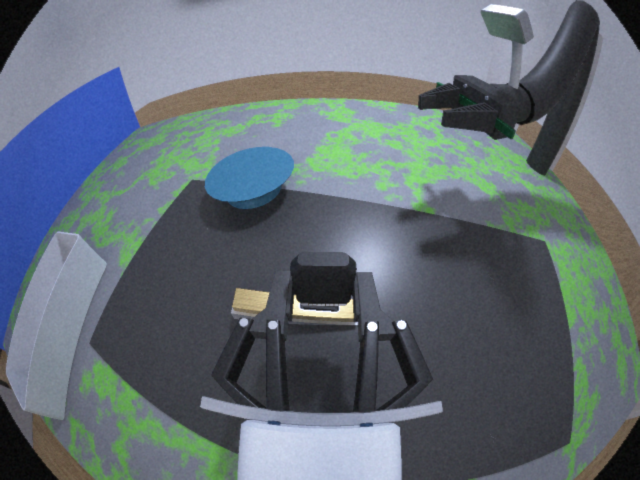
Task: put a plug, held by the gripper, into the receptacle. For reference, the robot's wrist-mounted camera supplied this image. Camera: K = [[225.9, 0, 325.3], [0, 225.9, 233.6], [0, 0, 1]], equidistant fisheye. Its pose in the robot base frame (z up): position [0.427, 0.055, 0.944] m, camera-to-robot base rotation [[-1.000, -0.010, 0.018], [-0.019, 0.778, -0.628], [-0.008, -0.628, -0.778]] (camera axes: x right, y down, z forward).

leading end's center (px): (323, 301)
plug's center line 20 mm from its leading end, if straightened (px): (328, 289)
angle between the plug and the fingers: 90.0 degrees
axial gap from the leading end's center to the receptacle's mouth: 32 mm
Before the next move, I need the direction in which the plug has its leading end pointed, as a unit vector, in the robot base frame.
[0.01, 0.11, -0.99]
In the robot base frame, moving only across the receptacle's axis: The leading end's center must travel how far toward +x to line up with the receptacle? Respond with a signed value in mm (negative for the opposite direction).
-1
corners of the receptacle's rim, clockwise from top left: (299, 301), (339, 304), (339, 312), (299, 309)
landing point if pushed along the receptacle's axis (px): (317, 316)
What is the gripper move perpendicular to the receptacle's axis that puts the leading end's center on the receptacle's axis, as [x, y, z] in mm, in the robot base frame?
[-1.0, -8.2, -0.1]
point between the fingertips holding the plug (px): (323, 277)
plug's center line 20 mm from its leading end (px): (323, 285)
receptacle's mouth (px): (319, 307)
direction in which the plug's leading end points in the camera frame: [-0.01, 0.71, 0.71]
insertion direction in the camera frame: [-0.14, 0.62, 0.77]
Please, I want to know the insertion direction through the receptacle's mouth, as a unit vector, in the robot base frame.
[0.15, 0.00, -0.99]
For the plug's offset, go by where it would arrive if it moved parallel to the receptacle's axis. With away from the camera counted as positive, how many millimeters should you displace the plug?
8 mm
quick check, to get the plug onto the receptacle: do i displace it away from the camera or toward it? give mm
away from the camera, 8 mm
